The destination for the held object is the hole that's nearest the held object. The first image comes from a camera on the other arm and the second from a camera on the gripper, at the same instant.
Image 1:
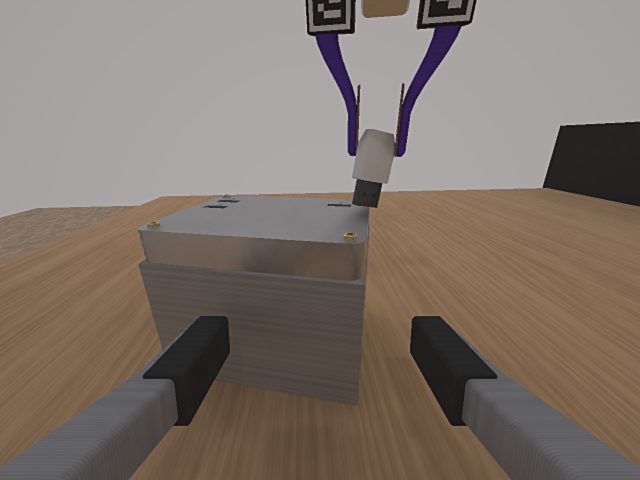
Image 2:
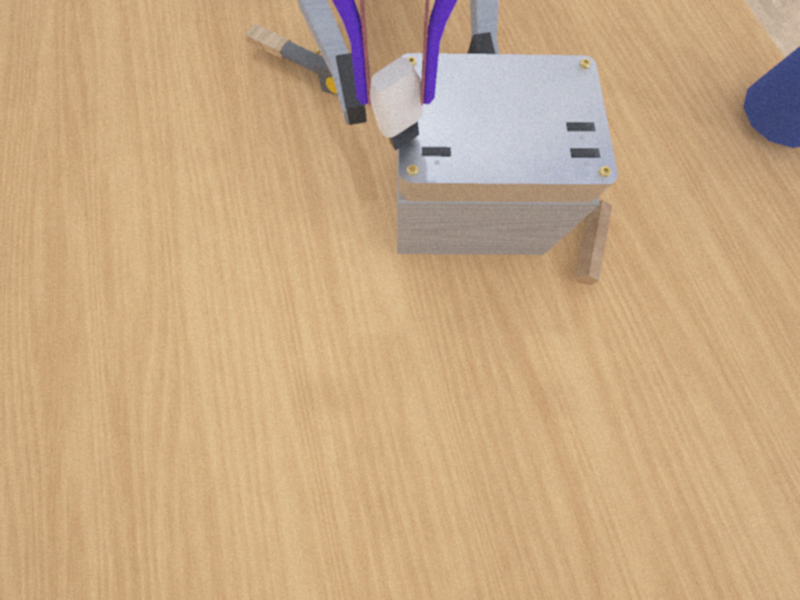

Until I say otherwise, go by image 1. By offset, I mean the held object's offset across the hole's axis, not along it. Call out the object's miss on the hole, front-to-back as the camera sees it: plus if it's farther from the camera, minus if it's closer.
-6.0 mm
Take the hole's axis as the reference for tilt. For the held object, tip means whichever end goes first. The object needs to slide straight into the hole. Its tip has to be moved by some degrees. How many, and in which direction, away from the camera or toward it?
7 degrees, away from the camera.
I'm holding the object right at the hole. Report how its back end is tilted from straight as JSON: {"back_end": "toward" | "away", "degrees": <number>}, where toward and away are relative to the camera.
{"back_end": "away", "degrees": 7}
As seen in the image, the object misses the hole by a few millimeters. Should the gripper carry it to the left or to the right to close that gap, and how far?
To the left, 12.6 mm
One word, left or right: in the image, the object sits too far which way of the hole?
right
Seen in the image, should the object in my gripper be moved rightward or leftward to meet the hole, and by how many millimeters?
Leftward, 12.6 mm
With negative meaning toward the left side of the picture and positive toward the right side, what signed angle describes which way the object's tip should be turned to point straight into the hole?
+9°
